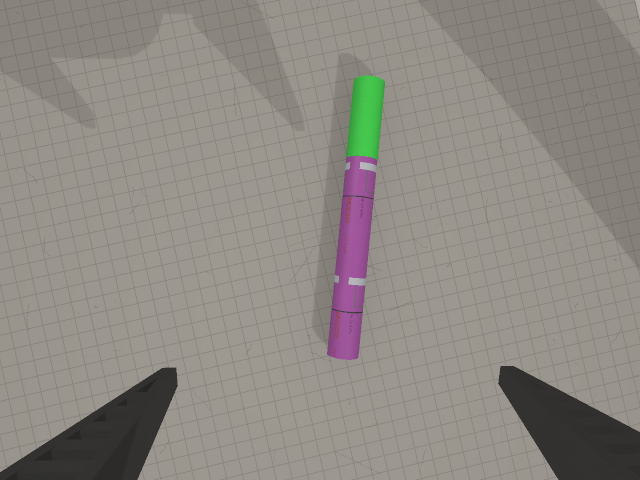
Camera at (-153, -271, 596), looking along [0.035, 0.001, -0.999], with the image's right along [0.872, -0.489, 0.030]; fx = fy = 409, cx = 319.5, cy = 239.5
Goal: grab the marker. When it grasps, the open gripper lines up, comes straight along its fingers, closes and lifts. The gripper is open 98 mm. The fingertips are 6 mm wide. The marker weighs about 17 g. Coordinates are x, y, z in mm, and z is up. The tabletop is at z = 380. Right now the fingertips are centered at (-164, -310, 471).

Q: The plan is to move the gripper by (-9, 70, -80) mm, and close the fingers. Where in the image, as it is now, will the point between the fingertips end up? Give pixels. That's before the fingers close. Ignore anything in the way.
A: (244, 211)

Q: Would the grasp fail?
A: Yes

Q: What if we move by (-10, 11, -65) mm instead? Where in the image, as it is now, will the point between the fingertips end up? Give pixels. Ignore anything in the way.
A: (299, 321)

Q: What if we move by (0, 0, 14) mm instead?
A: (344, 392)

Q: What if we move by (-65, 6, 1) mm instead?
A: (137, 468)

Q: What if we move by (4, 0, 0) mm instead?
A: (352, 368)

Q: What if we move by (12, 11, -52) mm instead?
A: (343, 301)

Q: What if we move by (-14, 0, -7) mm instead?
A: (300, 390)

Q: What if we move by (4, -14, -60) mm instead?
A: (352, 356)

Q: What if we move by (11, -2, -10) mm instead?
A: (371, 355)
